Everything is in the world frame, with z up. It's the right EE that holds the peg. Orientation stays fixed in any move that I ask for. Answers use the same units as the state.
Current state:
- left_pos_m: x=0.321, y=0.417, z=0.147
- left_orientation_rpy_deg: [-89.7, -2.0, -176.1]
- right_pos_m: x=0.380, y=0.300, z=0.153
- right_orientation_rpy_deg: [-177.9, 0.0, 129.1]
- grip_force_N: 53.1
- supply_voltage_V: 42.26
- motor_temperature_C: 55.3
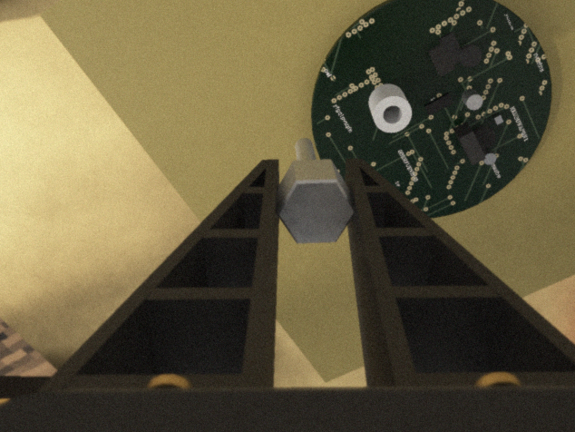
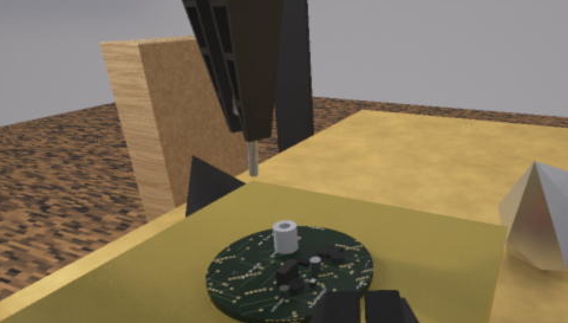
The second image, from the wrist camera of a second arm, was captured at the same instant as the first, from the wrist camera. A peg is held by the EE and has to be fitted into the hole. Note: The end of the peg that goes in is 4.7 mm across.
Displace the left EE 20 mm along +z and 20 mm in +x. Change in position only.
x=0.020, y=0.000, z=0.020
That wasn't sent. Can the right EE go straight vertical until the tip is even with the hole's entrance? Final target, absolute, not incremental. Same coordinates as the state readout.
x=0.380, y=0.300, z=0.135
